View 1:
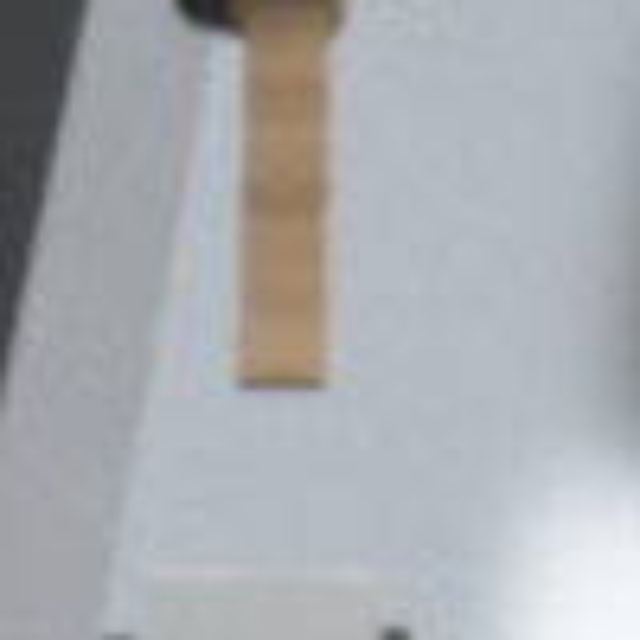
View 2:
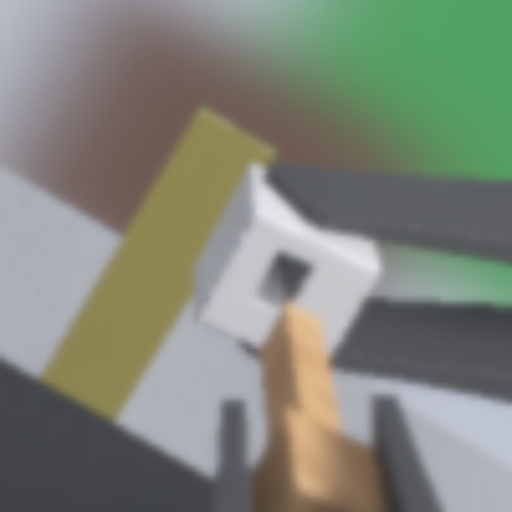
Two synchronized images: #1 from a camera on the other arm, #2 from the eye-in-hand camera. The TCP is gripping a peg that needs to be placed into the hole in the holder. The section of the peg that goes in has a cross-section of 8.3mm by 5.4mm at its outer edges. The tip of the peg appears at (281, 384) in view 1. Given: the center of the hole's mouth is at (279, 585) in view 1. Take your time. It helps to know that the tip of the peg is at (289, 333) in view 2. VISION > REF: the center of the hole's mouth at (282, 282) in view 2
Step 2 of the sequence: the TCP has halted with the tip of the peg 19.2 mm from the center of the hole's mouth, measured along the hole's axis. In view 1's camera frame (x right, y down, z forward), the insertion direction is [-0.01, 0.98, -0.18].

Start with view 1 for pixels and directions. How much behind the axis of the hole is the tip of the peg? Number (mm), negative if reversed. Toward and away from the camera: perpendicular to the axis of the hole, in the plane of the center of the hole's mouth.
0.0

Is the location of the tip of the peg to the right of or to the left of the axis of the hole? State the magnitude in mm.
0.0 mm

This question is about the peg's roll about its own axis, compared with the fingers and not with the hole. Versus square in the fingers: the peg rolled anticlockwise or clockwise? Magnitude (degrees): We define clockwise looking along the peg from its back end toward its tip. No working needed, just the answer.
Clockwise, 29.1°

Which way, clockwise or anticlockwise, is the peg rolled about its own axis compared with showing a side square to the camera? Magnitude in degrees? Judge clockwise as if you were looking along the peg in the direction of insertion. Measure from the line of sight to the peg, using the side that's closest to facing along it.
Hard to tell from this view: somewhere between 15.0° clockwise and 20.0° anticlockwise. A closer look or another angle would help.
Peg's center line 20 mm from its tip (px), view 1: (285, 184)
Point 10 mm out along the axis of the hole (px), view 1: (280, 479)
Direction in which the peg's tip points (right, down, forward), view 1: [-0.02, 0.98, -0.18]
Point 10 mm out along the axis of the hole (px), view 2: (285, 307)
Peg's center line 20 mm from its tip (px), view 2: (297, 396)
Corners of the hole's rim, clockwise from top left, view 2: (278, 249), (313, 266), (286, 314), (251, 298)
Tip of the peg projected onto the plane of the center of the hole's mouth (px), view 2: (282, 282)
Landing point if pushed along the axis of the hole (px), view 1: (279, 585)

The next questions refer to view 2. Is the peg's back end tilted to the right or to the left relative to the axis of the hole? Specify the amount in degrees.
Right, 0.2°
